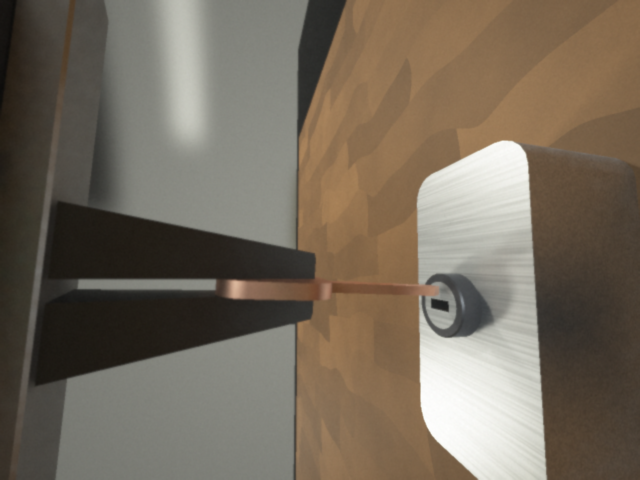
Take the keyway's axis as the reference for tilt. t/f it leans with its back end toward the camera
false

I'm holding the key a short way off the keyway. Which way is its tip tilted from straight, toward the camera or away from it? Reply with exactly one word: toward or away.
toward

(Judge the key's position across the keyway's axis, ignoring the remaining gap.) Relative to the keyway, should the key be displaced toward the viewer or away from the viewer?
Away from the viewer

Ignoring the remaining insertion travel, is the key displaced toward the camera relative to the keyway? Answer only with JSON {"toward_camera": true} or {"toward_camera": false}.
{"toward_camera": true}

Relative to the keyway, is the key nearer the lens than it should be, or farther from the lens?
Nearer

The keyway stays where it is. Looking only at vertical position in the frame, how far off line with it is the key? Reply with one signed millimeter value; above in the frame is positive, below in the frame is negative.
+4 mm

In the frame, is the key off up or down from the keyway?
up

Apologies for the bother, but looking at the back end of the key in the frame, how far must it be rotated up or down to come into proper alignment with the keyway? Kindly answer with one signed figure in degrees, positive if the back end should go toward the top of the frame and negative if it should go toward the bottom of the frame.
-2°

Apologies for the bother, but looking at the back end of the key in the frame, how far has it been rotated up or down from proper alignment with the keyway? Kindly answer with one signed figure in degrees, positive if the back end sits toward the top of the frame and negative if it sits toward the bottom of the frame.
+2°

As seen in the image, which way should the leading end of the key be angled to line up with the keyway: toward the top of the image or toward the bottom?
top
